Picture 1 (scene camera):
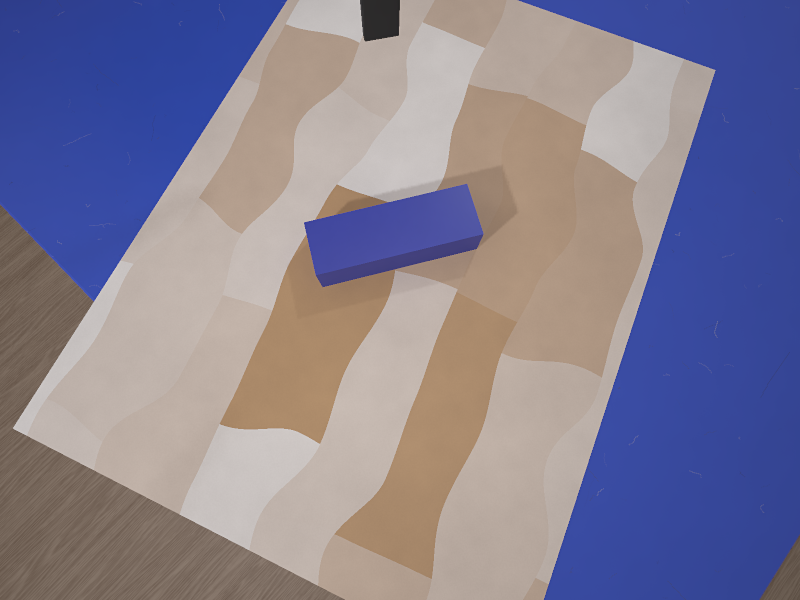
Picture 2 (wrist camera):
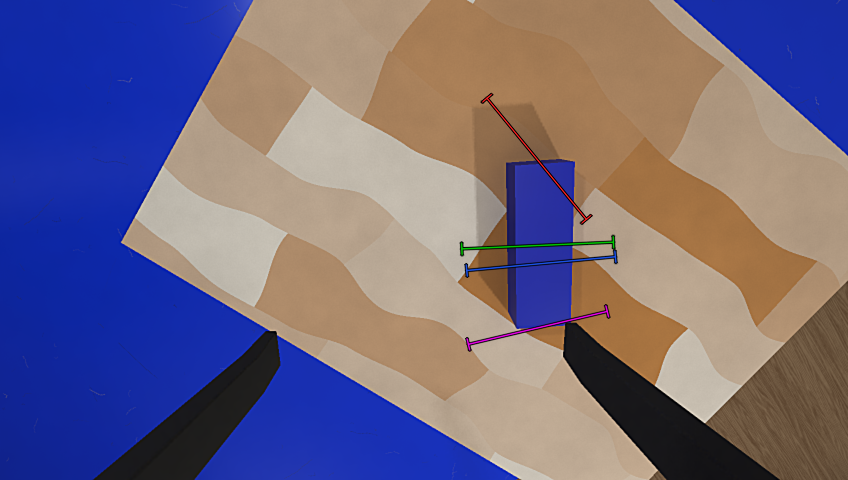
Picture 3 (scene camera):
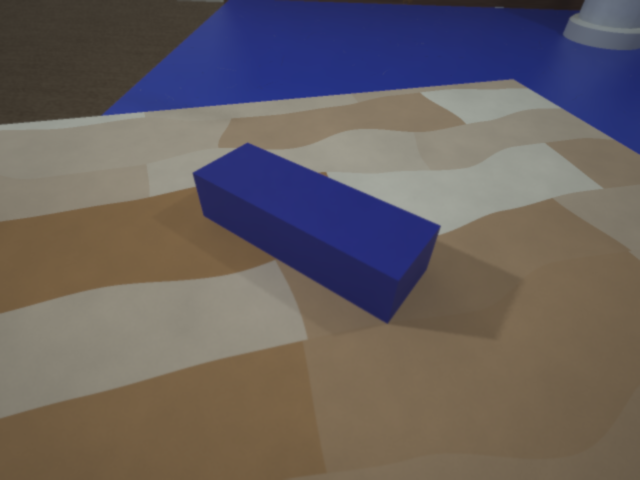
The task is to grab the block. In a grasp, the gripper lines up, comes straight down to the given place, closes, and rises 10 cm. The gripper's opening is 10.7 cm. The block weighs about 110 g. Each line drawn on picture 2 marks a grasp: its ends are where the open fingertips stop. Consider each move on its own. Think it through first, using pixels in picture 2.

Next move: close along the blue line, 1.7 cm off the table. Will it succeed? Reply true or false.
Open fingertips: (466, 270) and (615, 256)
Way in: clear.
The fingers overlap it by 1.2 cm from their tips.
Width at the pads: 3.8 cm
Once gripped, the pads press on it head-on.
Weight: about 110 g
Center of mass: (538, 244), 1.4 cm horizontally from the middle of where it's gripped
The pads can hold that.
Answer: true

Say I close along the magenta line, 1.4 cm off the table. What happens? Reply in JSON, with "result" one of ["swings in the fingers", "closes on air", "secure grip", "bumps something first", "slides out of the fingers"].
Open fingertips: (468, 344) and (607, 311)
Way in: clear.
The fingers overlap it by 1.5 cm from their tips.
They meet a corner or a slope.
That's too steep for friction to hold.
Answer: {"result": "slides out of the fingers"}

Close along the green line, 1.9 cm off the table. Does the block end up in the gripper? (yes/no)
Open fingertips: (461, 248) and (613, 242)
Way in: clear.
The fingers overlap it by 0.9 cm from their tips.
Width at the pads: 3.9 cm
Once gripped, the pads press on it head-on.
Weight: about 110 g
Center of mass: (538, 244), 0.1 cm horizontally from the middle of where it's gripped
The pads can hold that.
Answer: yes
